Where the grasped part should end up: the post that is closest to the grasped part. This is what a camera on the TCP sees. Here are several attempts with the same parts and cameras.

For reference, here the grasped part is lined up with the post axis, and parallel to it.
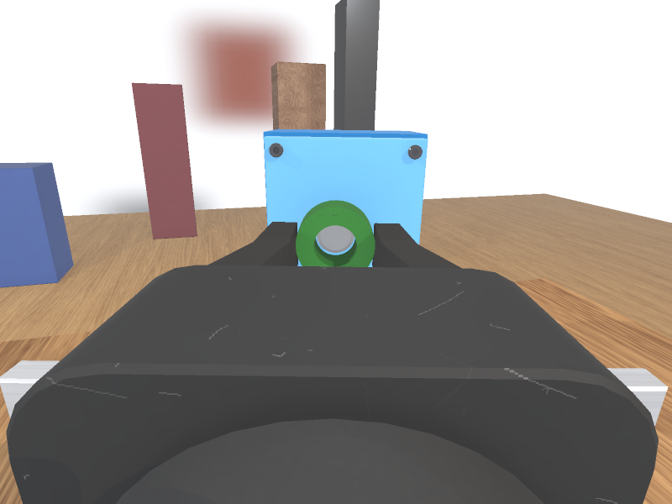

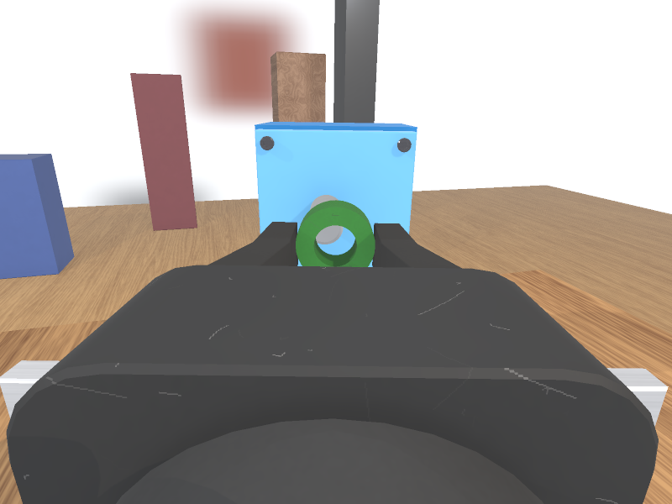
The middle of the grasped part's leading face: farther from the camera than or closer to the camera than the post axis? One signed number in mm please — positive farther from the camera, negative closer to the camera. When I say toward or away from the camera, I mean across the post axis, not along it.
1.8

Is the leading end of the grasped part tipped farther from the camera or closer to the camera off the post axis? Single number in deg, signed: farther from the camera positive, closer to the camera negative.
1

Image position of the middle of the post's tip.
(324, 227)

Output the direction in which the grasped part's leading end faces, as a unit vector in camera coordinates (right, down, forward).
[0.00, -0.32, 0.95]
